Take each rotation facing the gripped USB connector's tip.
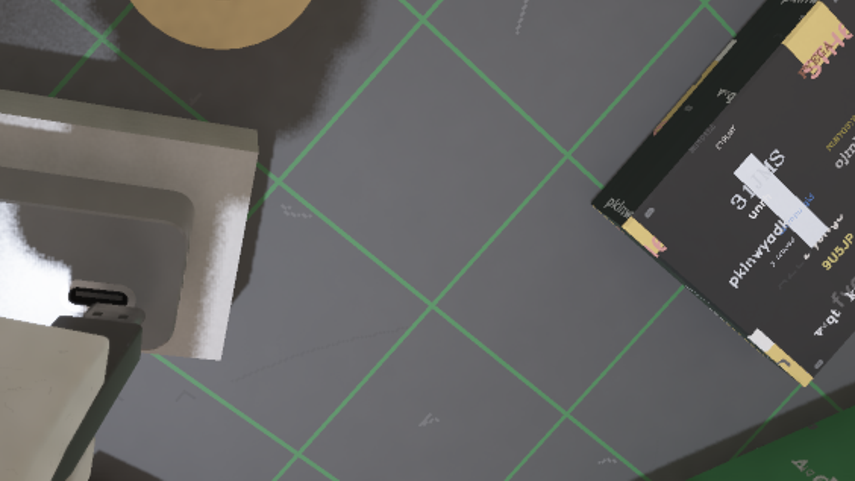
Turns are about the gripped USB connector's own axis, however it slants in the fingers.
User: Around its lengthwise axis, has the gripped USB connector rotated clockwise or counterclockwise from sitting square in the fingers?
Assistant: clockwise

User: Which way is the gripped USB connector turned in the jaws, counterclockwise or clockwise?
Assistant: clockwise
